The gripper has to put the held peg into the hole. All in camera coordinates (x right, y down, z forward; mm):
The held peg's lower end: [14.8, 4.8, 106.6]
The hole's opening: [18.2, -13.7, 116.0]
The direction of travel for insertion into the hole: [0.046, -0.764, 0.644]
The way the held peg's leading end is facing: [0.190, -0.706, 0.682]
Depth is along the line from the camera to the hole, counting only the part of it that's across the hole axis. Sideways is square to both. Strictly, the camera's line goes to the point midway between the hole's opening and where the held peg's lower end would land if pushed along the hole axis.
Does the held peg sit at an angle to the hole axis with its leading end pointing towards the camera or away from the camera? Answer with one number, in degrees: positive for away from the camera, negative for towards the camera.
5

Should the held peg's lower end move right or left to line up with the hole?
Right

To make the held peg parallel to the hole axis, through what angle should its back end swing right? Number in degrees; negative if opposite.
8

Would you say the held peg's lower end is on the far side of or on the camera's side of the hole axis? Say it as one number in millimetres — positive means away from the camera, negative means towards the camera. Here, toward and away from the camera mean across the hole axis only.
4
